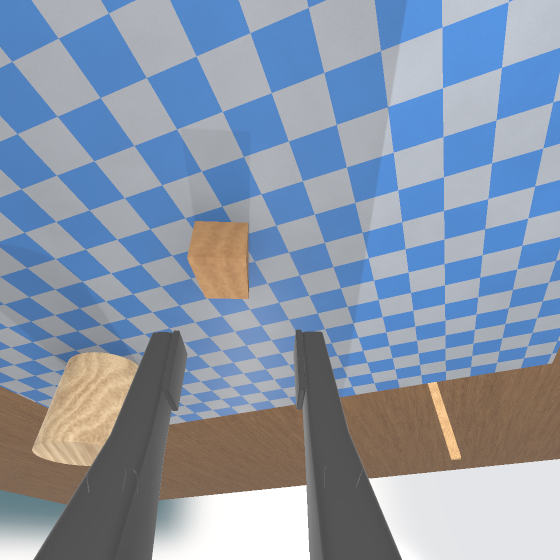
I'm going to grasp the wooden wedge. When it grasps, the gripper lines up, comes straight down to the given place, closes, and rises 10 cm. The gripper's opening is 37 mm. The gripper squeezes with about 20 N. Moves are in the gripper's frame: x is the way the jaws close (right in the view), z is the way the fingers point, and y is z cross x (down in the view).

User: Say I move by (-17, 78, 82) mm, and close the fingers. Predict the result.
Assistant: A finger catches its edge, and pushes it aside.

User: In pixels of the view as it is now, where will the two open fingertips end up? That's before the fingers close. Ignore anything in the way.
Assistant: (199, 296) and (256, 296)

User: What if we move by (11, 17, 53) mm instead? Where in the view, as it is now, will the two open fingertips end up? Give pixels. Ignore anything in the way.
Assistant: (232, 264) and (310, 264)

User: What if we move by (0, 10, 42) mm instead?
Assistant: (203, 270) and (288, 270)

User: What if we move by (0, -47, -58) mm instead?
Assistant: (49, 533) and (333, 527)

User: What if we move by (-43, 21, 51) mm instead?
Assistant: (115, 273) and (195, 273)

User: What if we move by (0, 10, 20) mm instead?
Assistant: (196, 310) and (290, 310)

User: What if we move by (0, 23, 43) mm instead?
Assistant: (207, 288) and (287, 288)

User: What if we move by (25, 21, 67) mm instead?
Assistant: (262, 248) and (335, 248)

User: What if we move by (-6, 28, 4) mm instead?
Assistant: (183, 370) and (275, 370)
